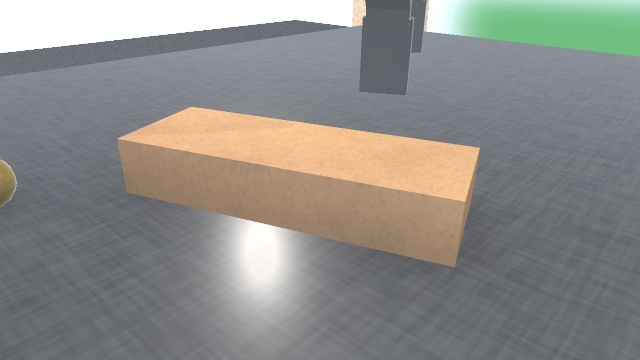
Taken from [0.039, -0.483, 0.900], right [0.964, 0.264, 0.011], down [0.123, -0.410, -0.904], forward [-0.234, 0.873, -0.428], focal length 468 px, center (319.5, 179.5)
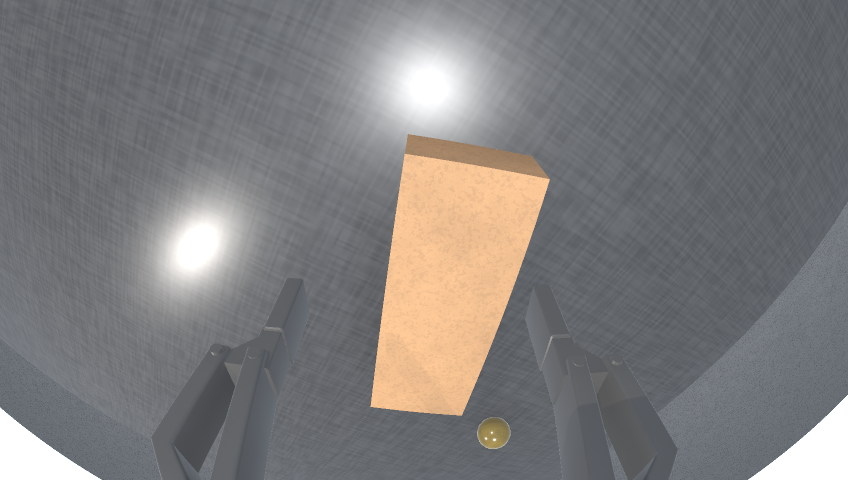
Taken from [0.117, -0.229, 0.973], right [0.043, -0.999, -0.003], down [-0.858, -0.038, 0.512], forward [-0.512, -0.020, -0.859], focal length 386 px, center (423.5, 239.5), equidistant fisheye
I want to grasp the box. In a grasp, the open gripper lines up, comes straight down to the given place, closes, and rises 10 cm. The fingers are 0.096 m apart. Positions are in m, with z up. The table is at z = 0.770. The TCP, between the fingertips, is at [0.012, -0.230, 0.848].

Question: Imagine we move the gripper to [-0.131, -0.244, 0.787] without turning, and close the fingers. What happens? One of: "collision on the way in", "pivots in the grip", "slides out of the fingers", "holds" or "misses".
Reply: holds
